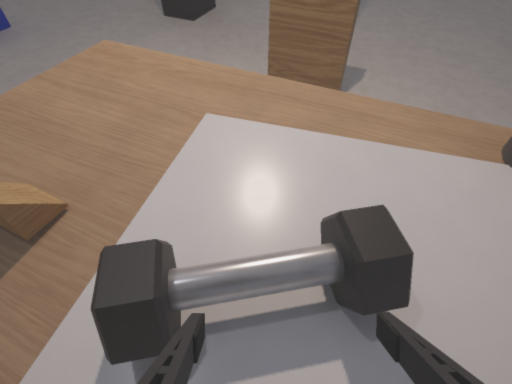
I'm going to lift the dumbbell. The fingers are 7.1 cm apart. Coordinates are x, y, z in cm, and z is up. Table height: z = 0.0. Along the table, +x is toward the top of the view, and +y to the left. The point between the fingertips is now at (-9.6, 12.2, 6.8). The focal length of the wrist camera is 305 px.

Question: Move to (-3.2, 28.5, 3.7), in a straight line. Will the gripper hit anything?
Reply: Yes

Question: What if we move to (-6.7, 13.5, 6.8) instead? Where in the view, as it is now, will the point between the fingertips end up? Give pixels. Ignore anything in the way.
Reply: (259, 262)

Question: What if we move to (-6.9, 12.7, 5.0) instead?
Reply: (273, 283)
